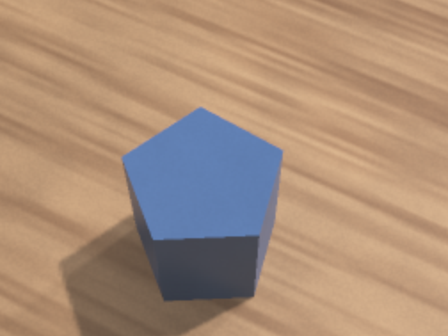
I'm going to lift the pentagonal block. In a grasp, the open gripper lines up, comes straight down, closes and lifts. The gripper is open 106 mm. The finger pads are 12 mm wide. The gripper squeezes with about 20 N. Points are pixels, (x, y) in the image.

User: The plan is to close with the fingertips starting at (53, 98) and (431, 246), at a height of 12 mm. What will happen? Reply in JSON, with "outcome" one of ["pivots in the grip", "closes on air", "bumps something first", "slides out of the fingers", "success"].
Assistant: {"outcome": "success"}
